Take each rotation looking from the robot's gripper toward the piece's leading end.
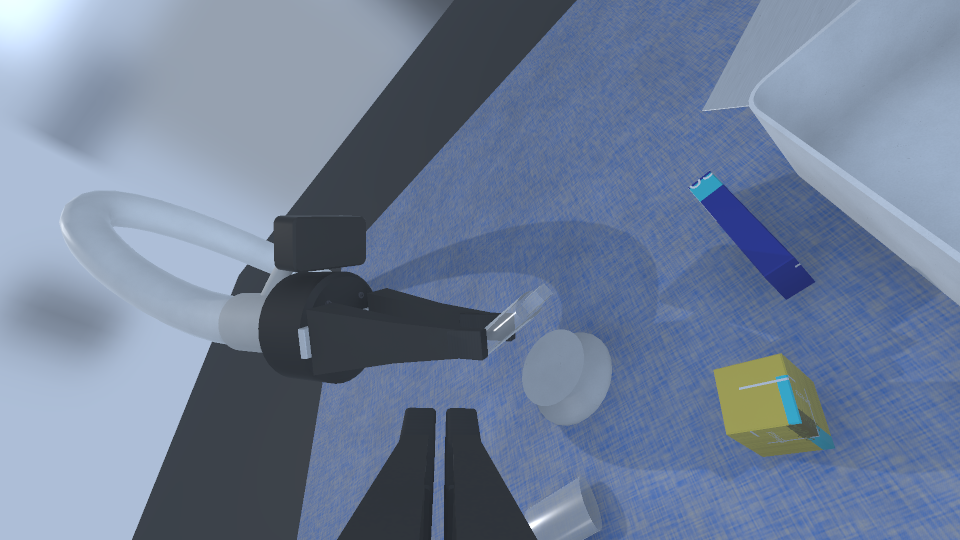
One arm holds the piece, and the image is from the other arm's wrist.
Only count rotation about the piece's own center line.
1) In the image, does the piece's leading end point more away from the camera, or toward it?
toward
